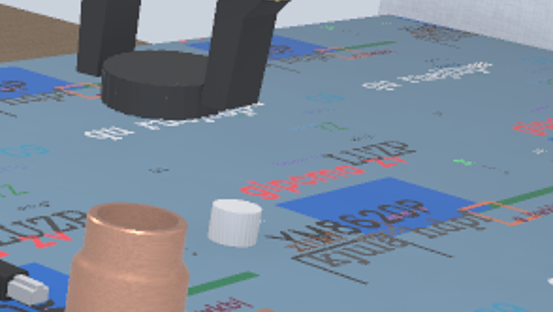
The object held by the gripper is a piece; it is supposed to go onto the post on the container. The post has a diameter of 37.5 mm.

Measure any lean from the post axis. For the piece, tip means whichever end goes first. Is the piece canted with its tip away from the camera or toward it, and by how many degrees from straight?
Tip away from the camera, 5°
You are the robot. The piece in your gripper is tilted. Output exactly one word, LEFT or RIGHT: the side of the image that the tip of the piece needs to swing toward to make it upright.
LEFT
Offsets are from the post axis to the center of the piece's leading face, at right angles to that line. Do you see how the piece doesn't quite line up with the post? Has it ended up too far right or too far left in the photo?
It's ended up too far right.
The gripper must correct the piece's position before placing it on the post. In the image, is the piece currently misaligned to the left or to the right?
To the right
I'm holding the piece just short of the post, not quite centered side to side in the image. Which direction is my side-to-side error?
Rightward.
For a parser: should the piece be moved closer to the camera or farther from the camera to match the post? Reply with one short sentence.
It should be moved farther from the camera.
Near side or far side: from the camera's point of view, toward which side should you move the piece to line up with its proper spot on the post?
Far side
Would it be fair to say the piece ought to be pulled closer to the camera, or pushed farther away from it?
pushed
